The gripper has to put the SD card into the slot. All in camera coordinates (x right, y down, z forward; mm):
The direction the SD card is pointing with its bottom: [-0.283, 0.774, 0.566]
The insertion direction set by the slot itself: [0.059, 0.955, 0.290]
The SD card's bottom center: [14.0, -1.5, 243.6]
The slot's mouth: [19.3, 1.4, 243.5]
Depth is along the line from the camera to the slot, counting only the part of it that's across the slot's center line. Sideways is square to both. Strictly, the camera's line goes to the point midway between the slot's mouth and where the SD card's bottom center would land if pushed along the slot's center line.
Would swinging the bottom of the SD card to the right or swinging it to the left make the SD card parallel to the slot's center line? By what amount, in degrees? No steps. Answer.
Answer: 21° right
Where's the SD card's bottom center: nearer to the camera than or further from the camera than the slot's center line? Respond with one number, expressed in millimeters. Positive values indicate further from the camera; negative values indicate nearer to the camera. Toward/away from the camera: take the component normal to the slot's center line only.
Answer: 0.7
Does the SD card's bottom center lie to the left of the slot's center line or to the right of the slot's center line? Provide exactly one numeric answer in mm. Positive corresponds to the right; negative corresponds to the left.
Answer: -5.2
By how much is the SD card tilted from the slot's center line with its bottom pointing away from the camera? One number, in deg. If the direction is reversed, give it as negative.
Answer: 19
